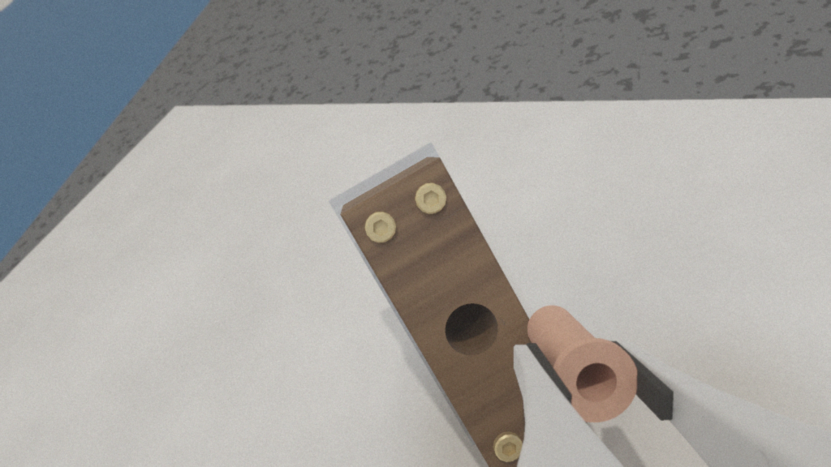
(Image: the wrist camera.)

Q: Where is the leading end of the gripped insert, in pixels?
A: (551, 328)
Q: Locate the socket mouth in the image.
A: (471, 329)
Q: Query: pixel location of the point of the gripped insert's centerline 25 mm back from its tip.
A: (590, 375)
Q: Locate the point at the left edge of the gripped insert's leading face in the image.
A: (527, 328)
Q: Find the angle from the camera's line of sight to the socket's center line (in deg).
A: 19°
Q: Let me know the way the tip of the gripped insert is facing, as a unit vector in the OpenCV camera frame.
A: [-0.02, -0.13, 0.99]
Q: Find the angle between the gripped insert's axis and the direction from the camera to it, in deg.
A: 21°
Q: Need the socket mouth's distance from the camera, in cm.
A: 12.2 cm
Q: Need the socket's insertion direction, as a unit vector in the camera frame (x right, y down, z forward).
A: [-0.09, -0.13, 0.99]
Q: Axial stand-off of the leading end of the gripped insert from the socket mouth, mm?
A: 2.4 mm
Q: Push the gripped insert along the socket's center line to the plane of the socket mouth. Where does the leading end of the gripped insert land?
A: (547, 325)
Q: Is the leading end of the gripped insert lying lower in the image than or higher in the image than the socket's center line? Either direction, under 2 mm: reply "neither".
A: neither
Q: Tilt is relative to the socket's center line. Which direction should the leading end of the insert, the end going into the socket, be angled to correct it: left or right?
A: left
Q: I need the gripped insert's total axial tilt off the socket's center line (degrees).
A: 4°
